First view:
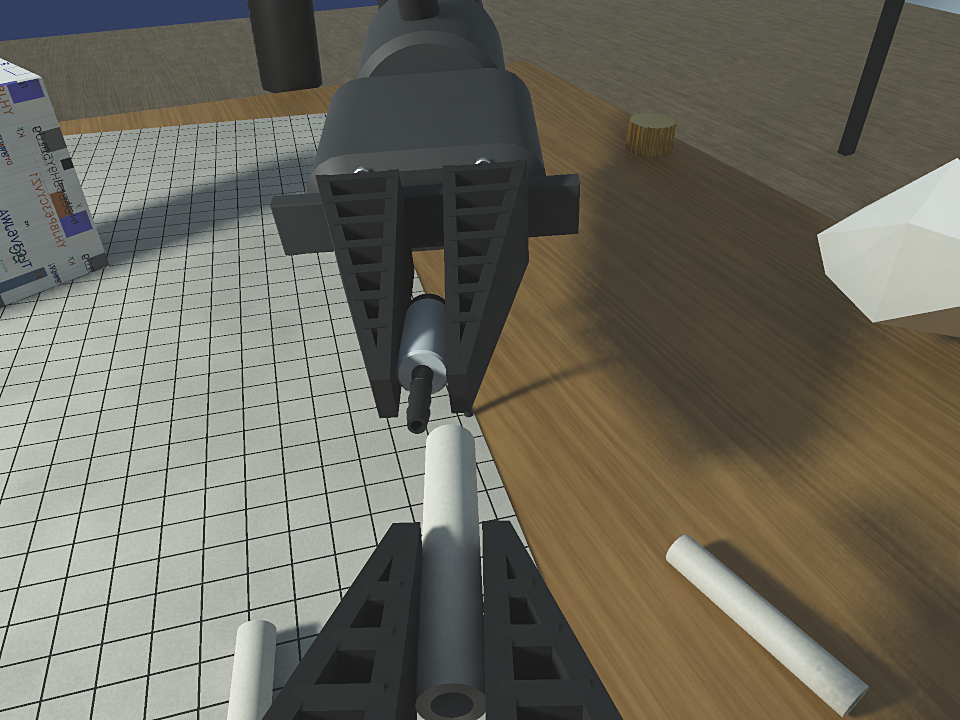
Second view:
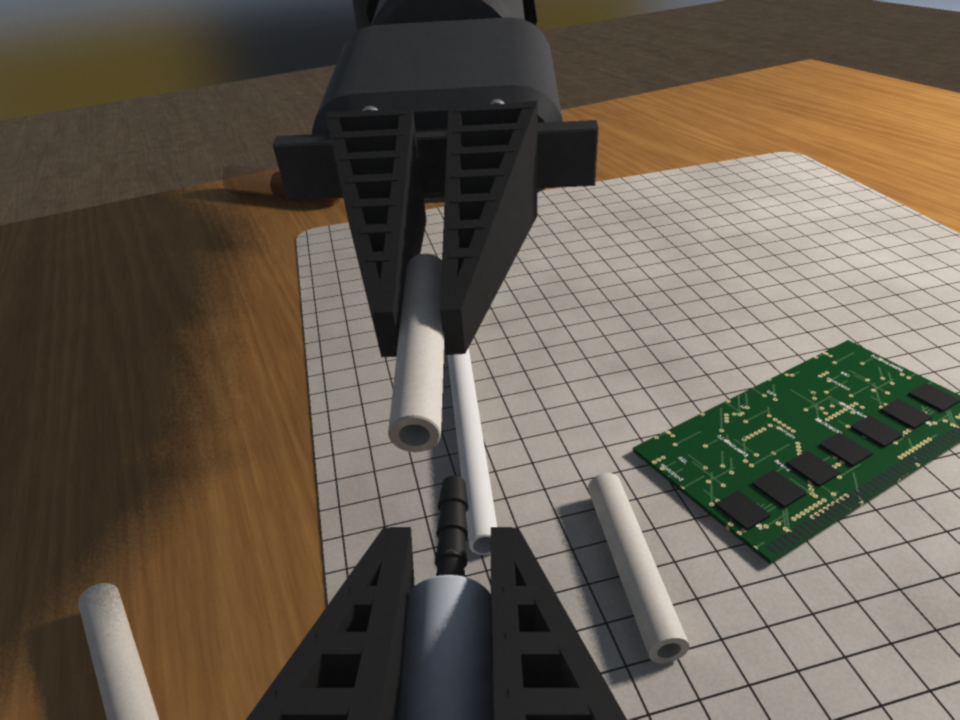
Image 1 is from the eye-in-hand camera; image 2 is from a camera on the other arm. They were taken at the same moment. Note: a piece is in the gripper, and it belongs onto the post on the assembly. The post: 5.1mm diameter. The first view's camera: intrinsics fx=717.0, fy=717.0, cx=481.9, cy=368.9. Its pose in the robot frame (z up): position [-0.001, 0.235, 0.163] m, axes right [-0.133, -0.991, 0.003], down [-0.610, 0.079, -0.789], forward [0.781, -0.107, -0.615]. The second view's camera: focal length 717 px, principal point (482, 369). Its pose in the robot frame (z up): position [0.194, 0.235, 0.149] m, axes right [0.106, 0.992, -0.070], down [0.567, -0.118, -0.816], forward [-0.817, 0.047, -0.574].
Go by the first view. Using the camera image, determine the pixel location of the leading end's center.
(450, 442)
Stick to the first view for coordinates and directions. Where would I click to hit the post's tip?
(416, 425)
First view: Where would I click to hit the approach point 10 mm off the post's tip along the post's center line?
(413, 455)
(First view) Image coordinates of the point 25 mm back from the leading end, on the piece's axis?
(451, 541)
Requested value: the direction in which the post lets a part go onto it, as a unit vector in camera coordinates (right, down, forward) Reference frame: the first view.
[-0.02, -0.50, 0.87]
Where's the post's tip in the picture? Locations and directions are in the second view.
(453, 483)
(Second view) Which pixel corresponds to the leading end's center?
(414, 435)
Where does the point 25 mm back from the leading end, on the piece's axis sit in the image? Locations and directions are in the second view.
(420, 346)
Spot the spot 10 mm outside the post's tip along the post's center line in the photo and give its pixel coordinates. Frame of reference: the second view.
(455, 438)
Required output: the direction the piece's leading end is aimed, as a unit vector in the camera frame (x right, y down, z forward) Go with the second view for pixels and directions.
[0.02, 0.65, -0.76]
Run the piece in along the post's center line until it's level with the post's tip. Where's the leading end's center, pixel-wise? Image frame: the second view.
(410, 476)
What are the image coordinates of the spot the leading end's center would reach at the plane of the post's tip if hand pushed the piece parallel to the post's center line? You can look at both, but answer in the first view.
(451, 416)
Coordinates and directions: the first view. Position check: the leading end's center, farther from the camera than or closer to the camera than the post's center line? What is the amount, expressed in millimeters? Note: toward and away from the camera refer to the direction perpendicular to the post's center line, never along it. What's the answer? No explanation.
2.9 mm closer
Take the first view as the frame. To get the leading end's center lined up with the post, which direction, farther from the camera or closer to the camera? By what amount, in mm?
2.9 mm farther
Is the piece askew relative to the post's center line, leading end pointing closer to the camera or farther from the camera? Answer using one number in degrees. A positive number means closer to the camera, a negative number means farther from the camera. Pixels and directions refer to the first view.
3
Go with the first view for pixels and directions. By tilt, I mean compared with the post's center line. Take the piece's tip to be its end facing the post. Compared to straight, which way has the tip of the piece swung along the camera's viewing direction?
Toward the camera
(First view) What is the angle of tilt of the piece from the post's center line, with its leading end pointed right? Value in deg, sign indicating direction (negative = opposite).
-2
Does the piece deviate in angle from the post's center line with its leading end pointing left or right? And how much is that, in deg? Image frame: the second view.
1° right
